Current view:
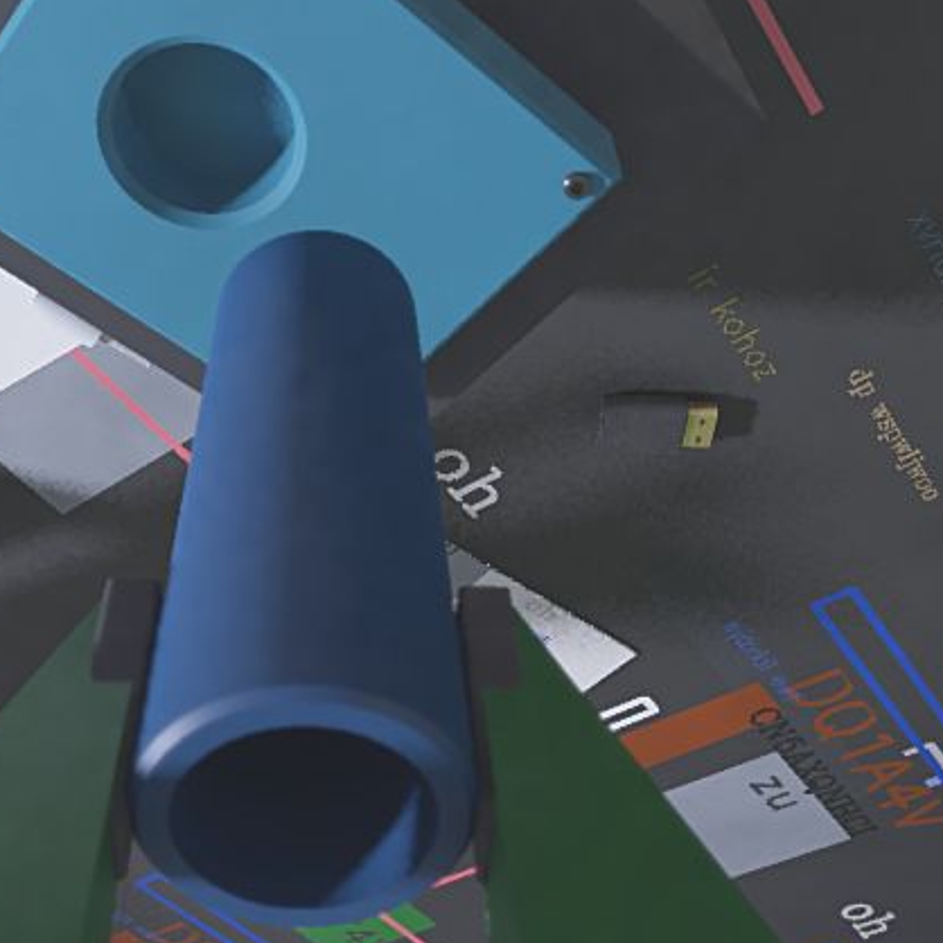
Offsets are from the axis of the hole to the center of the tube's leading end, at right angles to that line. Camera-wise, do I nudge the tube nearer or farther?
nearer

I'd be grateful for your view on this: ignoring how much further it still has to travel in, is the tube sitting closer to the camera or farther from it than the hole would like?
farther

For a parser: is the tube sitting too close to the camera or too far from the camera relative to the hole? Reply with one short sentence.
It is too far from the camera.

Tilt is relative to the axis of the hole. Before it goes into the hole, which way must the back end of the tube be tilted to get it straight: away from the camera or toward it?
The back end must be tilted 8° away from the camera.

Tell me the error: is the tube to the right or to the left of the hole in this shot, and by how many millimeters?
To the right, 23.5 millimeters

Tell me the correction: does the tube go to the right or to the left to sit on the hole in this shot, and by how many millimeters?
To the left, 23.5 millimeters

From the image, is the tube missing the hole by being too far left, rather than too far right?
No
